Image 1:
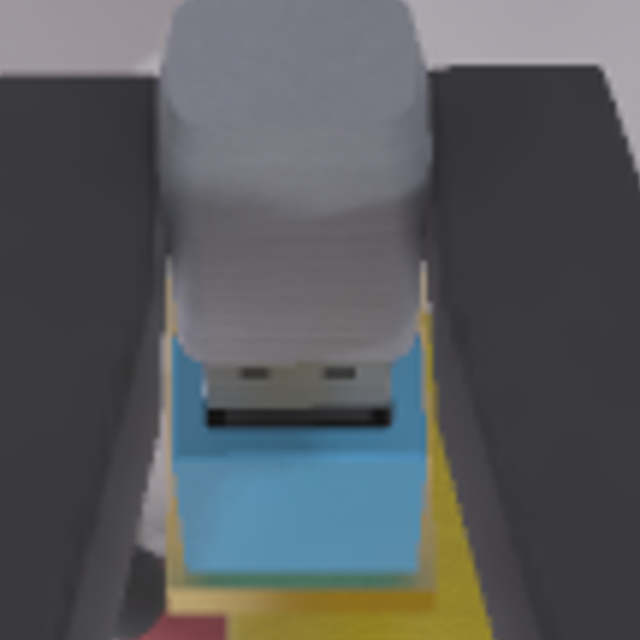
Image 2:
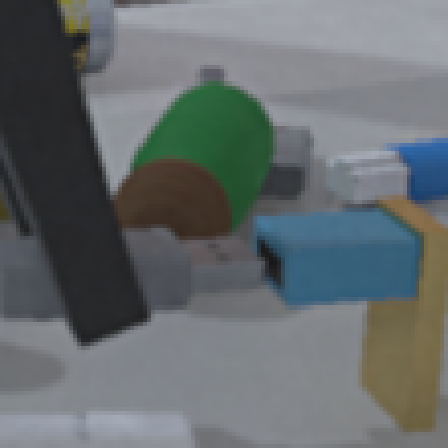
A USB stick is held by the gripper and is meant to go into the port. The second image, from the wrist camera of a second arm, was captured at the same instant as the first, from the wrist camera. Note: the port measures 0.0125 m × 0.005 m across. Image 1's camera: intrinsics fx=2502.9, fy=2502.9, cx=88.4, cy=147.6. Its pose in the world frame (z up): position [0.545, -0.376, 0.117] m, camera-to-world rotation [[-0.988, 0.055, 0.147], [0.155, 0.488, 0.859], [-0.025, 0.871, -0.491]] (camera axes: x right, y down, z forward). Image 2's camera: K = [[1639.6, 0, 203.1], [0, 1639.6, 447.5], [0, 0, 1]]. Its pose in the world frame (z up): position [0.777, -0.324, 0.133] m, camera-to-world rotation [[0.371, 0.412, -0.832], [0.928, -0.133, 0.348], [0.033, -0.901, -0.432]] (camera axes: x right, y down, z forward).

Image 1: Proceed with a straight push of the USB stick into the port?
Yes. It's lined up and straight, so slide it straight in.
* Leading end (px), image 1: (297, 377)
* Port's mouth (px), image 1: (297, 395)
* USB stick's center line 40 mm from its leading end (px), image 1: (292, 60)
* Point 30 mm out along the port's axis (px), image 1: (294, 179)
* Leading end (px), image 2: (251, 262)
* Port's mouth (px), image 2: (269, 261)
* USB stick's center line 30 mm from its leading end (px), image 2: (62, 276)
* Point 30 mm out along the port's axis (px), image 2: (80, 275)
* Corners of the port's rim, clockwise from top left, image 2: (256, 233), (283, 259), (282, 290), (255, 263)
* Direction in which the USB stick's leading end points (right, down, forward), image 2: [0.95, -0.10, 0.28]
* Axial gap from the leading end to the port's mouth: 2.8 mm
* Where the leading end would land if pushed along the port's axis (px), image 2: (269, 261)
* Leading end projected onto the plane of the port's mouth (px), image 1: (297, 395)
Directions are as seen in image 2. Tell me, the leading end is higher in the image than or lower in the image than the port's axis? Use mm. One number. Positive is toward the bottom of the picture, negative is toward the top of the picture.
0.0
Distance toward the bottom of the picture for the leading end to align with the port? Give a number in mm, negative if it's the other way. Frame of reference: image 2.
0.0
